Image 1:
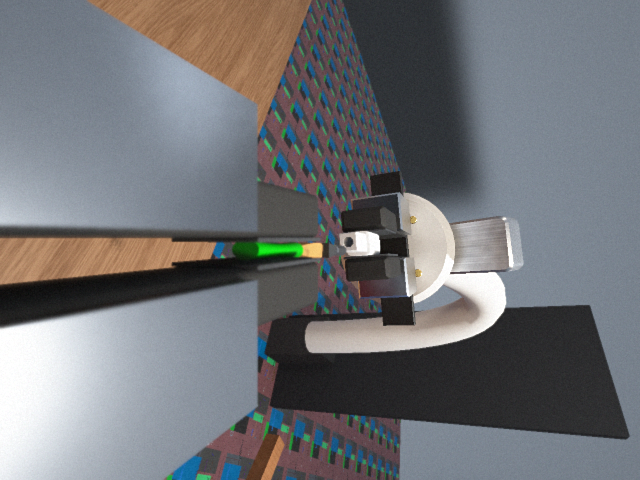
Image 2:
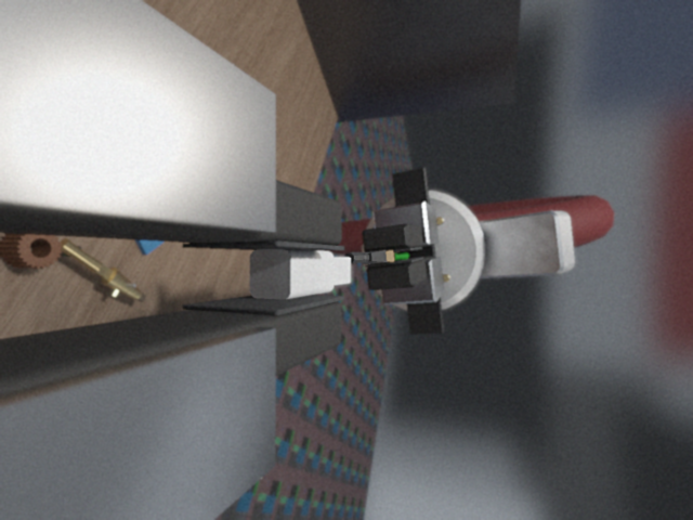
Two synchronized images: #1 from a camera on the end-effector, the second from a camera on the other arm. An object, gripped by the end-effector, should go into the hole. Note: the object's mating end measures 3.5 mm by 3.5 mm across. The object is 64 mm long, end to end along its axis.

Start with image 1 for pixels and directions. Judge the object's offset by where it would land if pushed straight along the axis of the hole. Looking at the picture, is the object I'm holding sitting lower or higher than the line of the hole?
lower
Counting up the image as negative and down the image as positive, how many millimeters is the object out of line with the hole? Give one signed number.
+3.5 mm
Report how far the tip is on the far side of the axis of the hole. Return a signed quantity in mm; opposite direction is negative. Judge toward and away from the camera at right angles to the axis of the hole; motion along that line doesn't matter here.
-0.5
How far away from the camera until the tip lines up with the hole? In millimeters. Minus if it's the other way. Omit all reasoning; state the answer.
0.5
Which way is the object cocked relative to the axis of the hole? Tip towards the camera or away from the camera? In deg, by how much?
0°
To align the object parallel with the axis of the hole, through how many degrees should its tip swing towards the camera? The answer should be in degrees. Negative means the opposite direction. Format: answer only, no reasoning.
0
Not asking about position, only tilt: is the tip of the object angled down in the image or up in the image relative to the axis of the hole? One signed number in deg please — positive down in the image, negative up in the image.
-1
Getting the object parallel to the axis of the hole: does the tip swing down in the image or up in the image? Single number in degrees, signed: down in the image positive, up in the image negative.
1
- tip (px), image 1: x=342, y=250
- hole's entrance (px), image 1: x=348, y=242
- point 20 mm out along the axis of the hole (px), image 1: x=331, y=239
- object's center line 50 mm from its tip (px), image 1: x=277, y=250
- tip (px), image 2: x=349, y=258
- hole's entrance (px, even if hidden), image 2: x=339, y=270
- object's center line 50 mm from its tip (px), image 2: x=393, y=256
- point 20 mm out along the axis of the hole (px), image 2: x=363, y=268
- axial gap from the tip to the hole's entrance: 8.1 mm
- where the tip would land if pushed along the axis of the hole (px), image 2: x=338, y=258
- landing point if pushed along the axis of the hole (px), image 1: x=348, y=250
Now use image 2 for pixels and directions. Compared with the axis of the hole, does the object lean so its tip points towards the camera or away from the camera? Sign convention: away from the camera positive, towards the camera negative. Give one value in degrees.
-1
